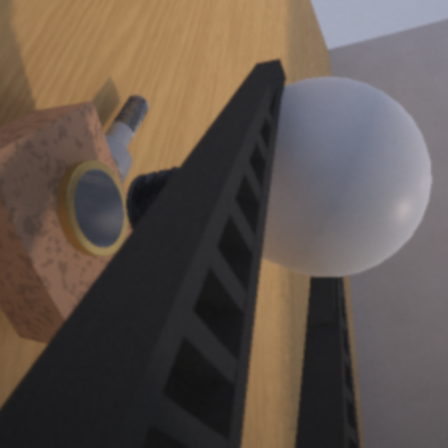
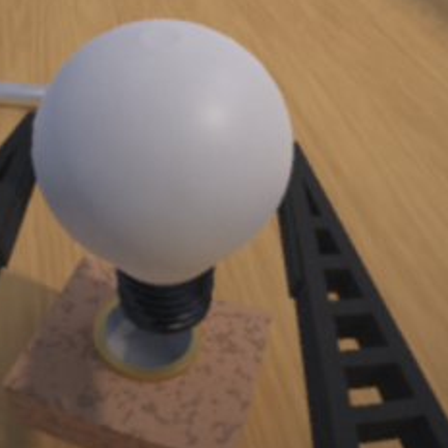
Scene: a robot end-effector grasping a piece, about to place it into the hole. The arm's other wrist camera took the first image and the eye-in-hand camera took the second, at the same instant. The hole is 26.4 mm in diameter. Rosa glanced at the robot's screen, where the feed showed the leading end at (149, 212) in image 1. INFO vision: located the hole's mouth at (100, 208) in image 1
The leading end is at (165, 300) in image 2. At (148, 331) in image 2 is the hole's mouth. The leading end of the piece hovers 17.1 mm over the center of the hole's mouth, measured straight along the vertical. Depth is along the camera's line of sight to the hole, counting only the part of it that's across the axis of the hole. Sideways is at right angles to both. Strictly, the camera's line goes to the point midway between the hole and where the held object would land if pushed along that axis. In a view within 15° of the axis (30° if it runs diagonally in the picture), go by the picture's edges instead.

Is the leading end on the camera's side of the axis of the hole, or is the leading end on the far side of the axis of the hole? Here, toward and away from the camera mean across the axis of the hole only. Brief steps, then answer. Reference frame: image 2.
Image 2: leading end at (165, 300), hole at (148, 331)
Image 1: leading end at (149, 212), hole at (100, 208)
Let g be the gap along the axis, d the offset away from image 2's camera, and s the offset to the right in image 2
s ≈ 3.8 mm
In image 2 it looks 9.6 mm out along the axis: 0.51 g + 0.86 d - 0.02 s = 9.6
In image 1 it looks 15.4 mm out along the axis: 0.78 g + 0.48 d + 0.39 s = 15.4
Solving: g = 17.2 mm, d = 1.1 mm
Final answer: far side

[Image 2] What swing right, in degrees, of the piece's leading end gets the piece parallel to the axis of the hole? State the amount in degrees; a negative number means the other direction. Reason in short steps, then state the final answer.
Leading end at (165, 300)
50 mm back along its center line: (162, 175)
If it were straight, that would be at (182, 176)
The difference has a component of 19.9 px left
At about 4.54 px/mm, that's 19.9 / 4.54 = 4.4 mm
Its back end leans asin(4.4 / 50) = 5° that way, so its leading end points right
Final answer: -5

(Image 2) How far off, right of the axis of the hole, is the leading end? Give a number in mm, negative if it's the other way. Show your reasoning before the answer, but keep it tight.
Leading end at (165, 300), hole at (148, 331)
Gap along the axis ≈ 17.1 mm
Pushed straight in, it lands at (161, 329)
Its miss has a component of 12.8 px right
Scale that way ≈ 3.41 px/mm
Offset = 12.8 / 3.41 = 3.8 mm
Final answer: 3.8
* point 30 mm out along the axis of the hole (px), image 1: (179, 203)
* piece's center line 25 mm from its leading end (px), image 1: (218, 201)
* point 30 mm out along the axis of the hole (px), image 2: (154, 275)
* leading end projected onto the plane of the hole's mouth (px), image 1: (107, 214)

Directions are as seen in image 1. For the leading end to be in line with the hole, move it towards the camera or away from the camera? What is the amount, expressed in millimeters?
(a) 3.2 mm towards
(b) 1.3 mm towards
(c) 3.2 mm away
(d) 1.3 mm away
a

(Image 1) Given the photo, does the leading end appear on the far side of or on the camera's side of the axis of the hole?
far side

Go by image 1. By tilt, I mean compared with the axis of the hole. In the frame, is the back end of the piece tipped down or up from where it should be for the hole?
up
